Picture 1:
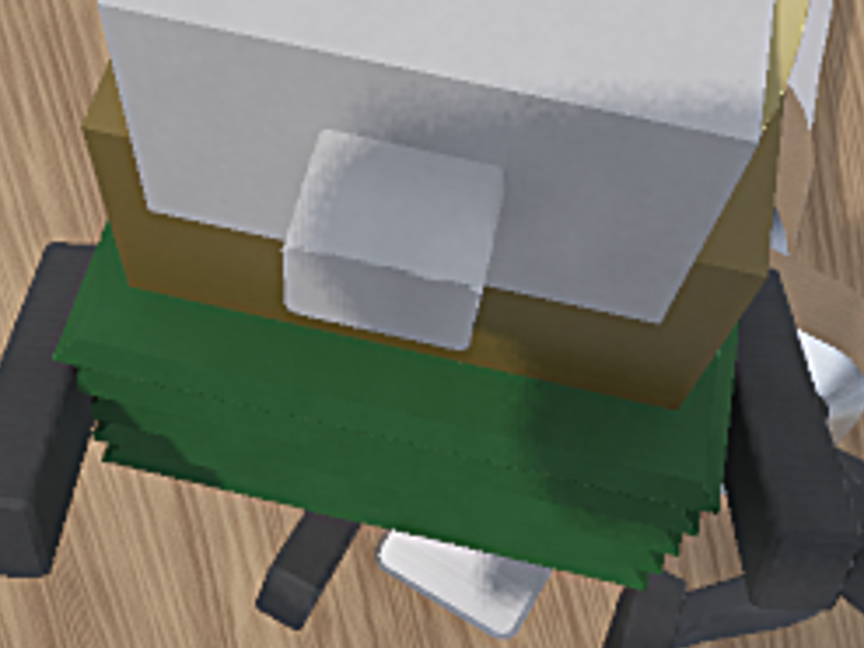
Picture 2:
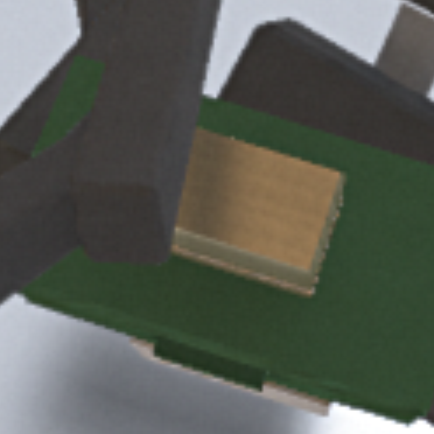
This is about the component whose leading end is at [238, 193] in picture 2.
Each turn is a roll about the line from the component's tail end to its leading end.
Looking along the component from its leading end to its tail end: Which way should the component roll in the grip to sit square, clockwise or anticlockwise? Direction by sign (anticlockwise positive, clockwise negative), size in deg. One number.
-11

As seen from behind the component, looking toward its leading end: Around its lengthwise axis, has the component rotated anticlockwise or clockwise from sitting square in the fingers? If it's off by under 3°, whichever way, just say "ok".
clockwise

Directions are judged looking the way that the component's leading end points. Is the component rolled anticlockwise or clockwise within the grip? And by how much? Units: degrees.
clockwise, 11°
